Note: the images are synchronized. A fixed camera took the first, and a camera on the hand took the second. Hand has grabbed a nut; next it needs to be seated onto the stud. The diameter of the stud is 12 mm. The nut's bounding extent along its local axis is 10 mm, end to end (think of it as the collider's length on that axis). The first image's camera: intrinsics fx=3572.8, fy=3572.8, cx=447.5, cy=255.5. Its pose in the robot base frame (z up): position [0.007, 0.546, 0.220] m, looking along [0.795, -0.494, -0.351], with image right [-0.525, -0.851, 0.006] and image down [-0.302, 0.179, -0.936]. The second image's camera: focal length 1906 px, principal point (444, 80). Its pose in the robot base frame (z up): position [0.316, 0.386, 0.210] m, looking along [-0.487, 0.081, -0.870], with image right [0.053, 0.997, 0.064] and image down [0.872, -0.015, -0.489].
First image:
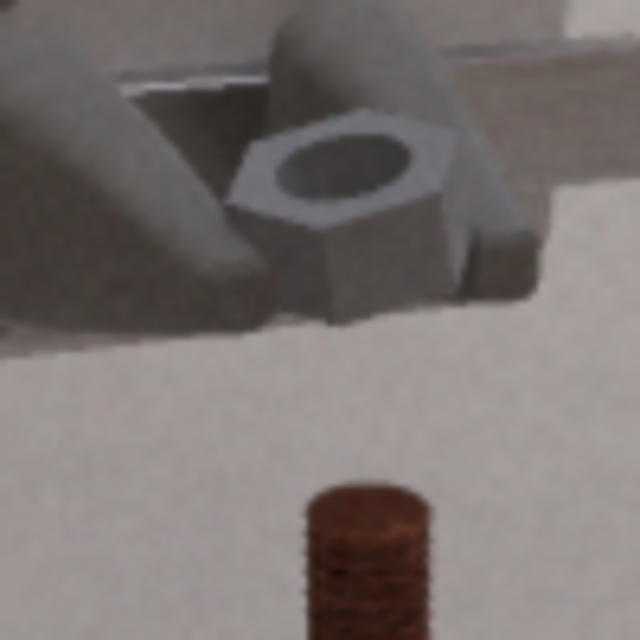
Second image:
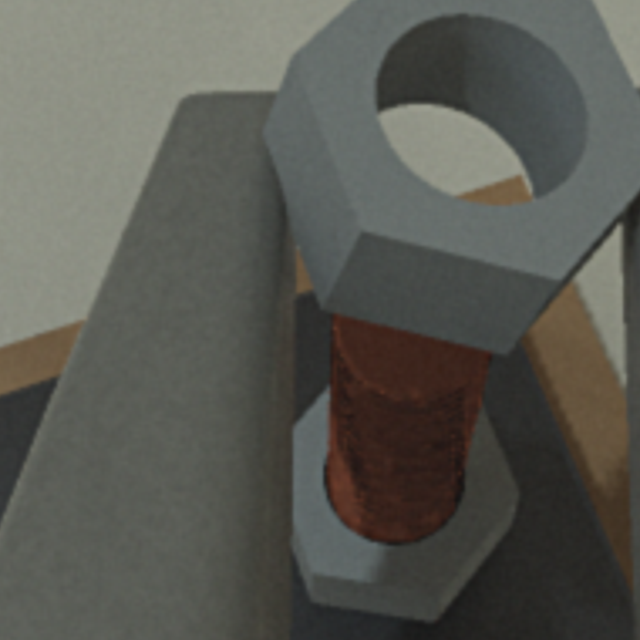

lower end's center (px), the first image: (361, 266)
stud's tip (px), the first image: (368, 506)
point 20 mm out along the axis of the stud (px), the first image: (368, 303)
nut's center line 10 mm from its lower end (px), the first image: (343, 168)
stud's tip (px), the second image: (415, 321)
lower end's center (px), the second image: (435, 193)
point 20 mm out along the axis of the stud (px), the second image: (431, 198)
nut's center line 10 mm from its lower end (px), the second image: (482, 108)
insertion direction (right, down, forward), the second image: [-0.06, 0.49, 0.87]
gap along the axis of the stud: 23.2 mm
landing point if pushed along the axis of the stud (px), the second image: (416, 336)
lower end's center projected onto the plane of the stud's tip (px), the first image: (361, 502)

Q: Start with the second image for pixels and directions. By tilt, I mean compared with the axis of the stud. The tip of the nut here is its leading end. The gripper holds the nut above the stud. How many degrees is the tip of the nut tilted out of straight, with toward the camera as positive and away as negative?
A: +5°

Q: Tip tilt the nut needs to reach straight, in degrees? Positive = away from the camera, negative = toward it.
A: +5°

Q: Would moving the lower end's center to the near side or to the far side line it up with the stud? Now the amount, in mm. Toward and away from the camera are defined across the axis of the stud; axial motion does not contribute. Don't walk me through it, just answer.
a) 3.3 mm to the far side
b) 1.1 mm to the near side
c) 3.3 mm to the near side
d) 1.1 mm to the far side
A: d

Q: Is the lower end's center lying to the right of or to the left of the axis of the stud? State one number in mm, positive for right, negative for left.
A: 0.2

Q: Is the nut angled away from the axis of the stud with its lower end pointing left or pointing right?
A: left

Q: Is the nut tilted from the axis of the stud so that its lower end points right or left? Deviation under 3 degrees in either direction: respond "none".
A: left
